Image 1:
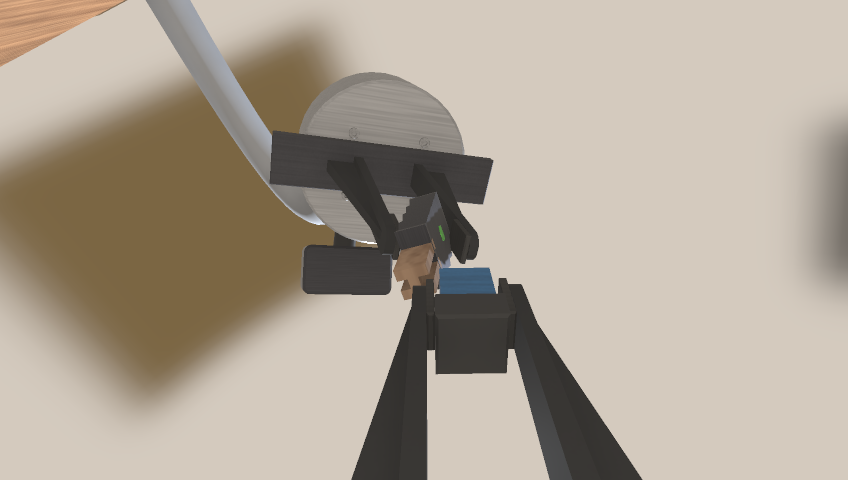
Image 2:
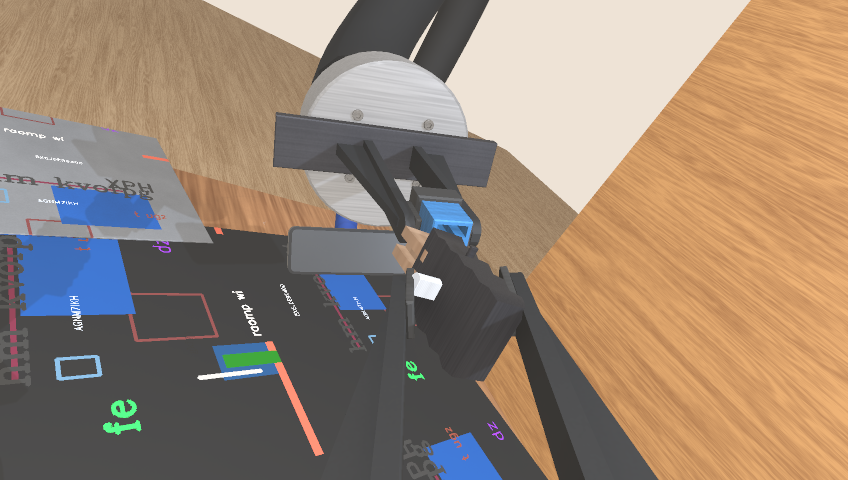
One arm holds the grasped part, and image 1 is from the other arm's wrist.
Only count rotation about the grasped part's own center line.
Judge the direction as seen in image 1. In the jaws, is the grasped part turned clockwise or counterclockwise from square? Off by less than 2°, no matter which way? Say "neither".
Counterclockwise
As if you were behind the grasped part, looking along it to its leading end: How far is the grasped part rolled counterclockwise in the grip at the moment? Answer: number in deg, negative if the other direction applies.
-29
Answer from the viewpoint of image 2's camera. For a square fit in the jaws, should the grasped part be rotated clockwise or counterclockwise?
Counterclockwise
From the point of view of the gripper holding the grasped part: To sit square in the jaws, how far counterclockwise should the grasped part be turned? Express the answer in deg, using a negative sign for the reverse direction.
29
